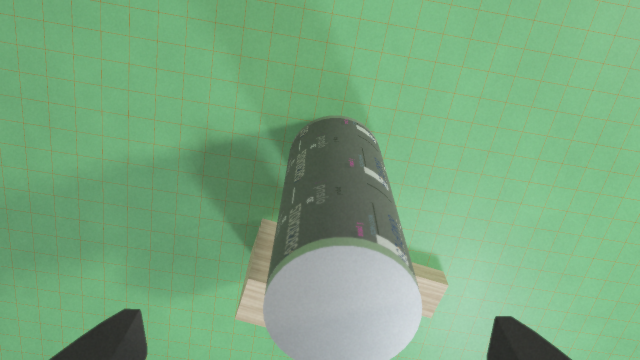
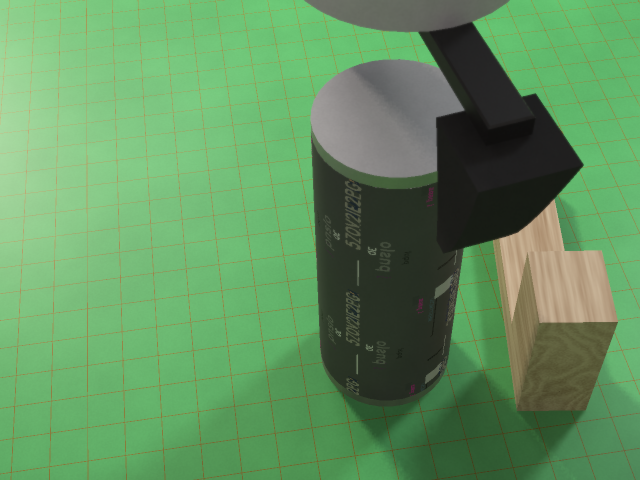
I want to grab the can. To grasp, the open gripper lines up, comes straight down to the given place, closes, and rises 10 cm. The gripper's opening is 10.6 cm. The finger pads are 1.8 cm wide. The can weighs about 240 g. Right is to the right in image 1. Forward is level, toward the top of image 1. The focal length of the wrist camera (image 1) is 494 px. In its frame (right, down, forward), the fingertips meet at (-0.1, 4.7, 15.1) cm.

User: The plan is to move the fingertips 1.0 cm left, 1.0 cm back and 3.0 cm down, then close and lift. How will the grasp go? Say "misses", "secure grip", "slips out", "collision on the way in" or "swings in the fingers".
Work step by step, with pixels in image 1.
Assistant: Open fingertips: (147, 295) and (433, 300)
Their height above the table: 11.7 cm
Way in: clear.
The fingers overlap it by 1.7 cm from their tips.
Width at the pads: 5.5 cm
Once gripped, the pads press on it about 5° from head-on.
Weight: about 240 g
Center of mass: (337, 215), 0.8 cm horizontally from the middle of where it's gripped
The pads can hold that.
Answer: secure grip

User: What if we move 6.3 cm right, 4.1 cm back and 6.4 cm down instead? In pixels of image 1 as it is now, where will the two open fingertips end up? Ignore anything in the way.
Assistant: (342, 304) and (573, 308)

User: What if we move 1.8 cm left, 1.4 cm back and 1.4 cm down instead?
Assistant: (112, 333) and (420, 339)

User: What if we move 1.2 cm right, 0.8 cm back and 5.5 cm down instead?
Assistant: (221, 253) and (476, 258)
